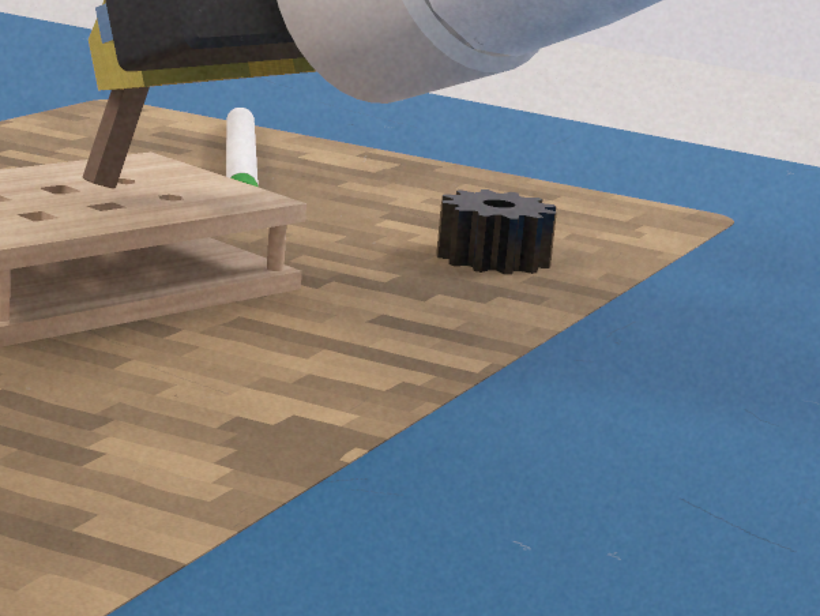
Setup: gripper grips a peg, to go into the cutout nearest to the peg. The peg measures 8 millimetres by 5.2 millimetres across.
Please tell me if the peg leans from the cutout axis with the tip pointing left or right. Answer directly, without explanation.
Left

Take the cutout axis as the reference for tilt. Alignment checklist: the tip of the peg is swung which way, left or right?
left

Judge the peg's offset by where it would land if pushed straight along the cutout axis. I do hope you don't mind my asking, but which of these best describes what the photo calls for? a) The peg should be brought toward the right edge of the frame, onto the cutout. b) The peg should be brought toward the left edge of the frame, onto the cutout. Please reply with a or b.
a

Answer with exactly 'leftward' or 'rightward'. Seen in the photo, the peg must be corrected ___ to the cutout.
rightward

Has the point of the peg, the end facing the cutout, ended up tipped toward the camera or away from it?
Toward the camera

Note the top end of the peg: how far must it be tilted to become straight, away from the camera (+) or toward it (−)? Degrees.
-9°

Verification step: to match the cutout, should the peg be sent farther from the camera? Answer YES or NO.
NO

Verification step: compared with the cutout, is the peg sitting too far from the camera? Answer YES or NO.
YES
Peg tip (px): (98, 184)
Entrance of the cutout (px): (106, 206)
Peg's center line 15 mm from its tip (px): (115, 132)
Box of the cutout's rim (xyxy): [85, 202, 127, 211]
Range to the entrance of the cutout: 55.1 cm
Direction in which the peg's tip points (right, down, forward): [-0.34, 0.93, 0.14]
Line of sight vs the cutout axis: 76 deg
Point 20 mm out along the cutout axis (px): (108, 134)
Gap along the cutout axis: 5.5 mm
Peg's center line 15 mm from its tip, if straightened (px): (100, 130)
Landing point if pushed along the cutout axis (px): (97, 203)
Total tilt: 18 deg
